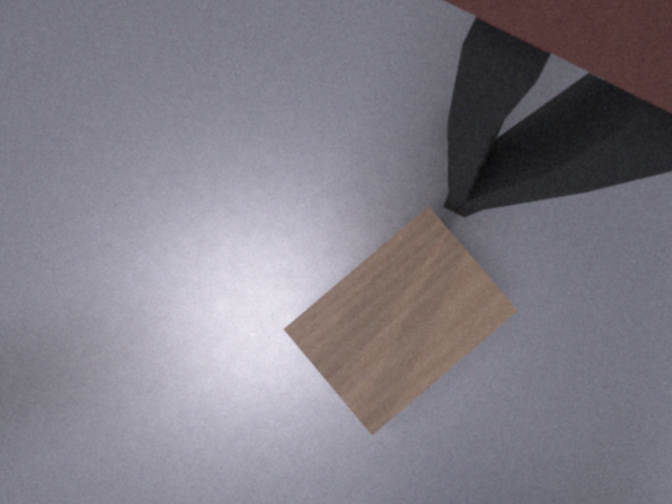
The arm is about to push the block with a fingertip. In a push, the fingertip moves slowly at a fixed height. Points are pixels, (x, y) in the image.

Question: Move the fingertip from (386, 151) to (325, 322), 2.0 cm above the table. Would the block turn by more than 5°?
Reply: Yes.
